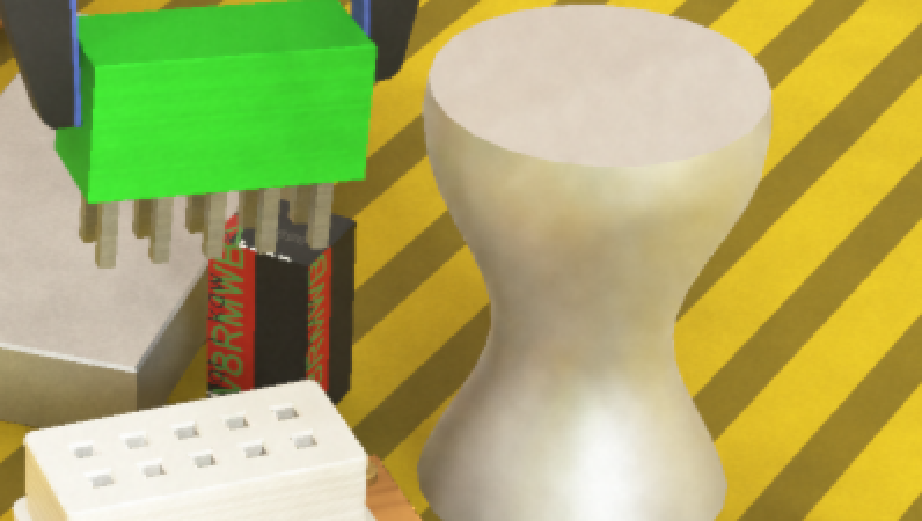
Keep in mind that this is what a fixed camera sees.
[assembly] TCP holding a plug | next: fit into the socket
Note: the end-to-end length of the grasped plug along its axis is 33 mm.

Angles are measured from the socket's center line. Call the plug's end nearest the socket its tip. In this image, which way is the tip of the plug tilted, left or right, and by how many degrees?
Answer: Left, 3 degrees
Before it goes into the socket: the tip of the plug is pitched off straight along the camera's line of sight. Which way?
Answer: Toward the lens
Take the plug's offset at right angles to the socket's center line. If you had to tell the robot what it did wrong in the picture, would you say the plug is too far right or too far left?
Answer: I'd say it's too far right.
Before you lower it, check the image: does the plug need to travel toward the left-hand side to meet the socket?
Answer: Yes
